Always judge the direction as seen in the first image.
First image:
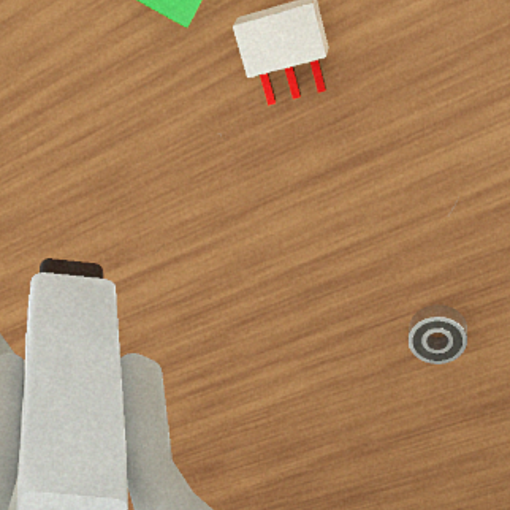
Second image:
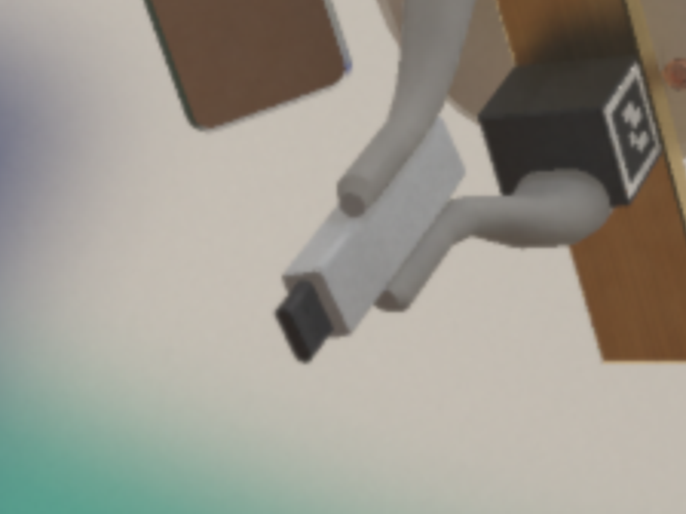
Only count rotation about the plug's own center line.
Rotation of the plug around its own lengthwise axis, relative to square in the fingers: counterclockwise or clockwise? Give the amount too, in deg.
Clockwise, 7°
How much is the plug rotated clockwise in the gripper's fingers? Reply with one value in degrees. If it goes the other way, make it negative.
+7
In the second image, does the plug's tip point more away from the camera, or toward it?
Toward
